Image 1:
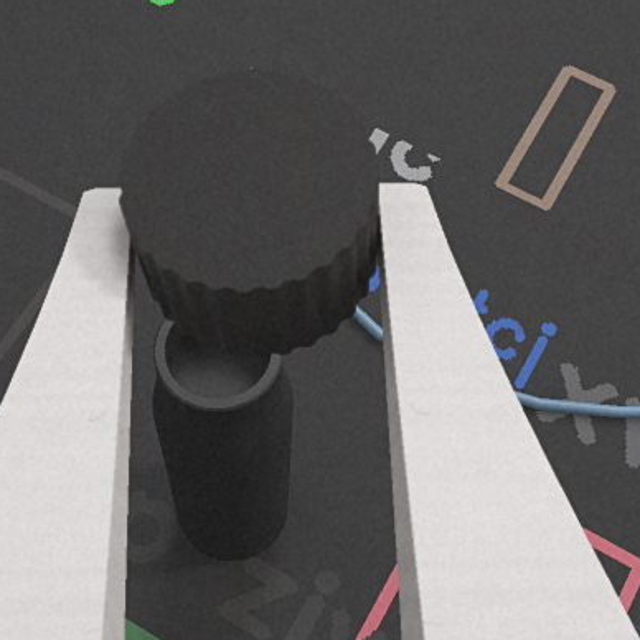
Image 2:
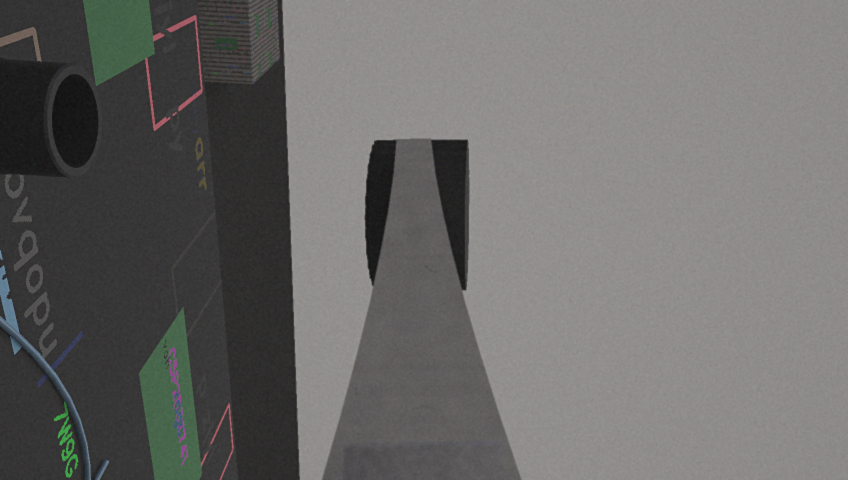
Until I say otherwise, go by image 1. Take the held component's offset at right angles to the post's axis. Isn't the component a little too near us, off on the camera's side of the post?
Yes
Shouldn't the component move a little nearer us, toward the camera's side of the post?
No
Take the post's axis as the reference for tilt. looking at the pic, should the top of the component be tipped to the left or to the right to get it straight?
right
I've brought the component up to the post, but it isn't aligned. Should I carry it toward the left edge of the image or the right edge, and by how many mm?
The left edge, 7 mm
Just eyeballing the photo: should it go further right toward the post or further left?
It should go further left.
